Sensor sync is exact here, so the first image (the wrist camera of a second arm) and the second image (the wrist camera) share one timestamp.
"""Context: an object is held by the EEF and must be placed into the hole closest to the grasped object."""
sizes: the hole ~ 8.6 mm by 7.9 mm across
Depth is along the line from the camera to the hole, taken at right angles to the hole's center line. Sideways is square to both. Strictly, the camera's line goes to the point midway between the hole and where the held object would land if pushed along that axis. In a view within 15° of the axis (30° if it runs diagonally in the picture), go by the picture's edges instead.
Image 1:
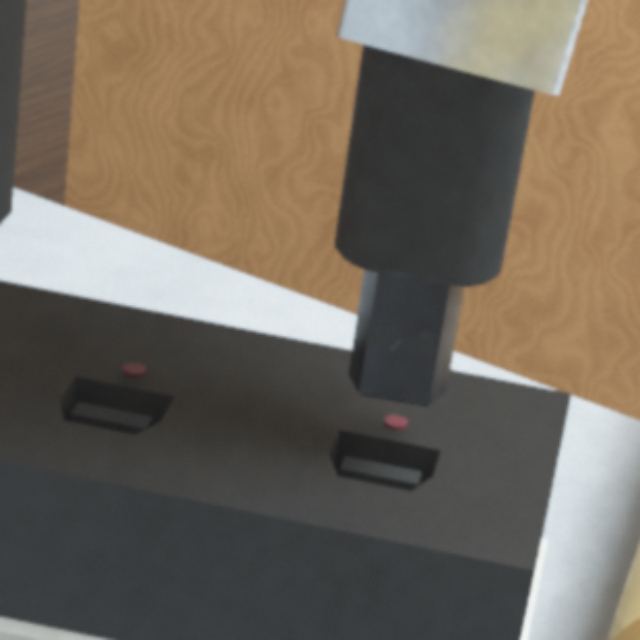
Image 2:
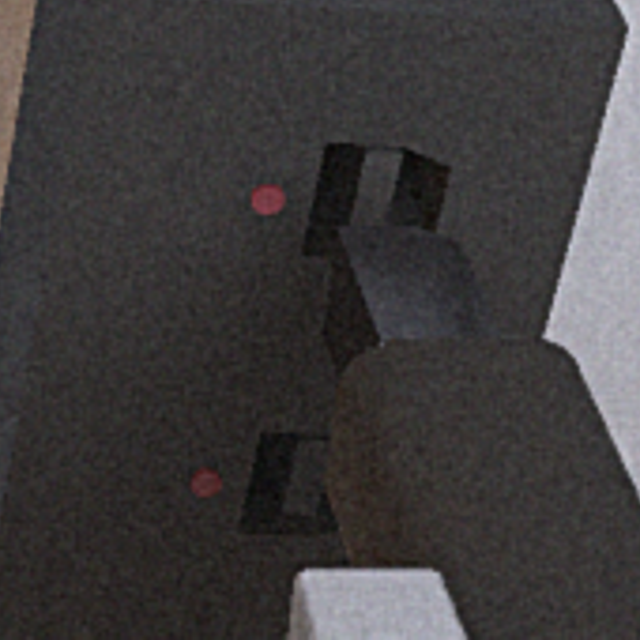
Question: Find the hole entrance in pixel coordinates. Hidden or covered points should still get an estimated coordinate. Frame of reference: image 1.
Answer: (382, 461)

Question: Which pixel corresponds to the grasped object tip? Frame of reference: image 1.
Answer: (397, 381)

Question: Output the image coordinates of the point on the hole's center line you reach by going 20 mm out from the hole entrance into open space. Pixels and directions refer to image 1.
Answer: (418, 236)

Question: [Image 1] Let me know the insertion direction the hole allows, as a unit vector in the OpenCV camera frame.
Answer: [-0.13, 0.86, 0.49]

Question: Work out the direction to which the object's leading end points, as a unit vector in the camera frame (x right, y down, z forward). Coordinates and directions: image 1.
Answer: [-0.14, 0.85, 0.51]

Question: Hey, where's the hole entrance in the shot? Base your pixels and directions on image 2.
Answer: (377, 203)

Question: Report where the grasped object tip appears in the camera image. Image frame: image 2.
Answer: (390, 277)

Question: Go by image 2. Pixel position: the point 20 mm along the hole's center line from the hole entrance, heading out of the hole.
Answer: (465, 440)

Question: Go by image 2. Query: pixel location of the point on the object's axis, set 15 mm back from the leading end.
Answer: (464, 461)

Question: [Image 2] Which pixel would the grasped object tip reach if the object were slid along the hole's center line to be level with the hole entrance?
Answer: (363, 201)

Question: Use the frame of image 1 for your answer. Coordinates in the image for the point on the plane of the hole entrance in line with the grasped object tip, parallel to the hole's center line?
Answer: (385, 456)

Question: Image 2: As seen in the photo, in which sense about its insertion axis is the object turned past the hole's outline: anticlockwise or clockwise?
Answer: anticlockwise

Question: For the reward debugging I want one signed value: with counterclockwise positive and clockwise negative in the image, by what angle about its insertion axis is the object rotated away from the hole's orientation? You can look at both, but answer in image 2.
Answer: 4°

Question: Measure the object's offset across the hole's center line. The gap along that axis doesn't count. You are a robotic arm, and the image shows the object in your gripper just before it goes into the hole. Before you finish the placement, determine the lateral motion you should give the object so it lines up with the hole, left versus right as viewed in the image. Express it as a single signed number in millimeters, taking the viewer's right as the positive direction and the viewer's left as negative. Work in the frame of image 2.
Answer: +1 mm

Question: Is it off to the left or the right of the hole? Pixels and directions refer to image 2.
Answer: left

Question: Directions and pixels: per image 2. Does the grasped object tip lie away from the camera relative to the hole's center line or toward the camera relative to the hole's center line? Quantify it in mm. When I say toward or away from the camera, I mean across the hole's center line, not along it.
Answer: 1 mm toward

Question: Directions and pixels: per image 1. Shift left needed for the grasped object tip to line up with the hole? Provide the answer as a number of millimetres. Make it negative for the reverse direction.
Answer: 0
